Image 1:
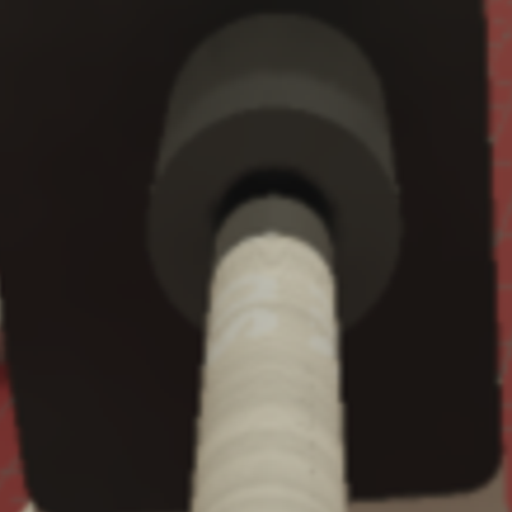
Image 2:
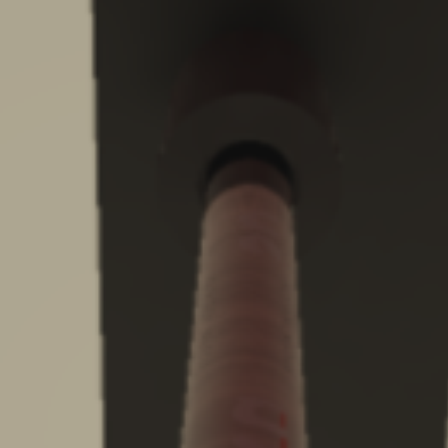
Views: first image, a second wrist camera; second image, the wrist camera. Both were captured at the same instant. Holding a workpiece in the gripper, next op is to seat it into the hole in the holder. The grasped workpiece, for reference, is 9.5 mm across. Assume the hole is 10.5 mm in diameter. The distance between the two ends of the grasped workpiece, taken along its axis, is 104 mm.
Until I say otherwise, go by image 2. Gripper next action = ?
It's lined up and straight, so guide it straight in.
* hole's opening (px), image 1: [273, 232]
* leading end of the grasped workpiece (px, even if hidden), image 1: [273, 249]
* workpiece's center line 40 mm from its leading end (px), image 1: [269, 451]
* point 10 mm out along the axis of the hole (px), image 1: [272, 272]
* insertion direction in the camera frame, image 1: [0.05, -0.44, 0.90]
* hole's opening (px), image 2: [249, 186]
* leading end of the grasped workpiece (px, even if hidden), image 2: [248, 198]
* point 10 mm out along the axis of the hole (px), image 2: [248, 214]
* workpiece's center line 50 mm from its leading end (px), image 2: [245, 381]
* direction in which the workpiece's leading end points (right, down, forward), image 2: [0.05, -0.45, 0.89]
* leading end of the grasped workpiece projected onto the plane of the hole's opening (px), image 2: [248, 186]
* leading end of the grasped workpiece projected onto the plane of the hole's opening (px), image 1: [273, 232]
